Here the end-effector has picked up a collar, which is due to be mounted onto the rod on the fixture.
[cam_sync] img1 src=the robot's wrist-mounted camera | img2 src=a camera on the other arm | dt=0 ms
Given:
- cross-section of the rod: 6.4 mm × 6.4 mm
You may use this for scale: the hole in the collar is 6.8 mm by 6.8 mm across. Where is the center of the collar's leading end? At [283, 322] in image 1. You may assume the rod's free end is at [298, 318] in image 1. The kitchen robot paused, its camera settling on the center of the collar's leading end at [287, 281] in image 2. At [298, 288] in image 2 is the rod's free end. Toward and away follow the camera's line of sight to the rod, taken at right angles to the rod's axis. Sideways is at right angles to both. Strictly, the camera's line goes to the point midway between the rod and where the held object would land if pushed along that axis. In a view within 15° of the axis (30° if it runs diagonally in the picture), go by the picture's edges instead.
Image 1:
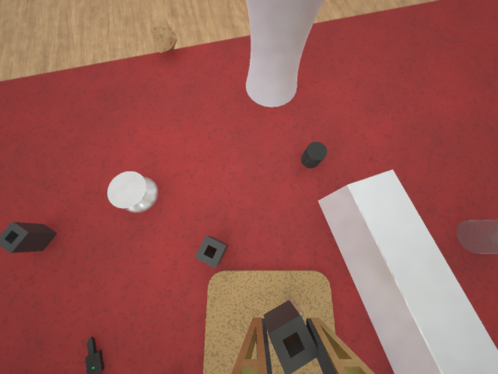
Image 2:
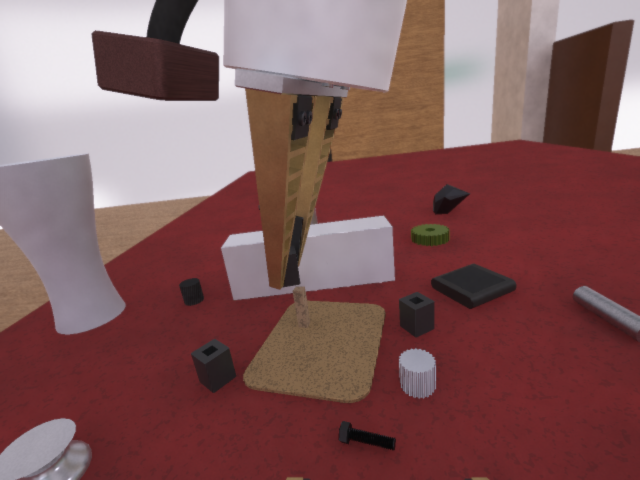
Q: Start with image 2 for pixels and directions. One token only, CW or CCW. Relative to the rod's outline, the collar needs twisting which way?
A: CW

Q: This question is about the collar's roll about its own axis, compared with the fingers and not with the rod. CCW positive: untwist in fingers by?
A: -26°

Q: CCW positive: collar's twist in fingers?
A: +26°

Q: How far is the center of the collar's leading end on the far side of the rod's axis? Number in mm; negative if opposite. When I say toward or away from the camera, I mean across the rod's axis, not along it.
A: -8.2
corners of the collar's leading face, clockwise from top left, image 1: [263, 314], [289, 299], [304, 330], [277, 347]
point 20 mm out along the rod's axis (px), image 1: [309, 337]
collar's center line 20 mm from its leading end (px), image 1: [293, 344]
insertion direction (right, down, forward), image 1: [0.00, 0.27, 0.96]
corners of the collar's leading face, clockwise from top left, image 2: [274, 278], [298, 274], [300, 284], [274, 289]
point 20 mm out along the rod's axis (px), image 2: [294, 260]
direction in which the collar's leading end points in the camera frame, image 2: [0.11, 0.94, 0.32]
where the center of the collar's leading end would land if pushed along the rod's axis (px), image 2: [289, 296]
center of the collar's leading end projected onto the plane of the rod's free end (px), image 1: [280, 314]
